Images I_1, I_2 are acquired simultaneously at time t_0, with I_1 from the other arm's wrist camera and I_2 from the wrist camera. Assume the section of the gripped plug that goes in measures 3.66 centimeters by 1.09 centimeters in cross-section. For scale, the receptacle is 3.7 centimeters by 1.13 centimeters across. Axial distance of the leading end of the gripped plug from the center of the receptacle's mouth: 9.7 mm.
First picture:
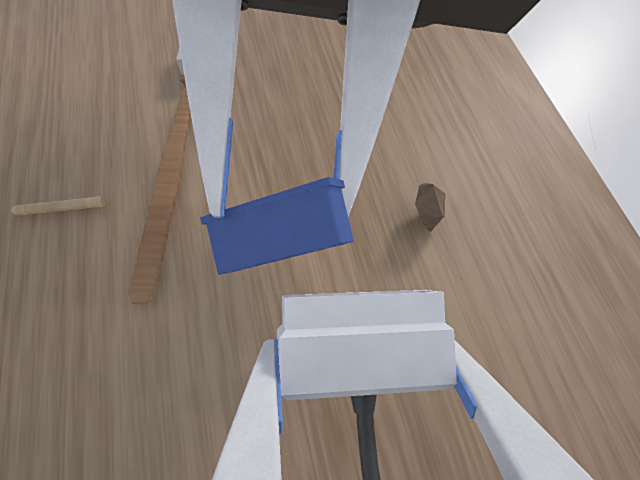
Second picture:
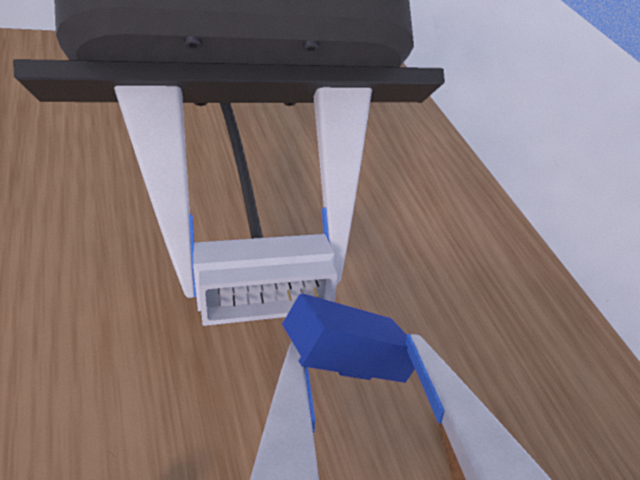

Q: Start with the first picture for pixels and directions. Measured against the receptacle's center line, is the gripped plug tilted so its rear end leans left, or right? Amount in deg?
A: Left, 12 deg
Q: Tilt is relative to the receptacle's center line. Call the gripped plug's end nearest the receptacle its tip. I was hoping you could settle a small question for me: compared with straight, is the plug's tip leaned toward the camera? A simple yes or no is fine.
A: No
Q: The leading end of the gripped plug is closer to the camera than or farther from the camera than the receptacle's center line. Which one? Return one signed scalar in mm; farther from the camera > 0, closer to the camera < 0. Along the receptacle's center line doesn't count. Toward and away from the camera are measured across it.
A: +1
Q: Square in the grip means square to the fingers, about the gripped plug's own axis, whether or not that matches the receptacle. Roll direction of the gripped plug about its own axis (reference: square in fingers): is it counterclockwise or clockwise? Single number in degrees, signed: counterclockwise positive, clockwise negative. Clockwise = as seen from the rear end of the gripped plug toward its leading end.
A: -29
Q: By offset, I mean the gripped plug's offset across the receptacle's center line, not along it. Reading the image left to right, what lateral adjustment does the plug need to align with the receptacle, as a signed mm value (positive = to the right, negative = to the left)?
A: +19 mm
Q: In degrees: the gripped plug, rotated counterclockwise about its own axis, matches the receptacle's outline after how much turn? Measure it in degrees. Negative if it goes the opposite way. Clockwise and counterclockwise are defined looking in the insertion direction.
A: +30
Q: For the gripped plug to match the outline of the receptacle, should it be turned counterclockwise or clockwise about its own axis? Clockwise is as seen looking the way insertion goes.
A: Counterclockwise
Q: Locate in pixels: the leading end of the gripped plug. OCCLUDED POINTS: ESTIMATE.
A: (284, 258)
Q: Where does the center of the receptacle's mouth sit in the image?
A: (359, 293)
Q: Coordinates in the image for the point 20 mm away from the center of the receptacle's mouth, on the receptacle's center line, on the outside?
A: (356, 217)
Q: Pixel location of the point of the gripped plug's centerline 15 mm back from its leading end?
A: (271, 203)
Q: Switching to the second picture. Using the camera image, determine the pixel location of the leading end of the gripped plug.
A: (340, 321)
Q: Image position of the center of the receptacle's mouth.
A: (270, 299)
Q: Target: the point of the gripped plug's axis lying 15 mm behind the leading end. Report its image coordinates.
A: (366, 355)
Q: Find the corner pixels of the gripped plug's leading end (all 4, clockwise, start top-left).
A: (299, 291), (392, 318), (374, 345), (280, 325)
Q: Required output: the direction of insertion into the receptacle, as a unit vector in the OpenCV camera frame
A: [-0.23, -0.47, 0.85]
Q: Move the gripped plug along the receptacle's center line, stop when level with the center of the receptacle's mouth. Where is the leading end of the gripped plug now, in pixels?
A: (332, 301)
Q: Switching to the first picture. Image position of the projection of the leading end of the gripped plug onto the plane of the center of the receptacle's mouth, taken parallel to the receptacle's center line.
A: (285, 295)
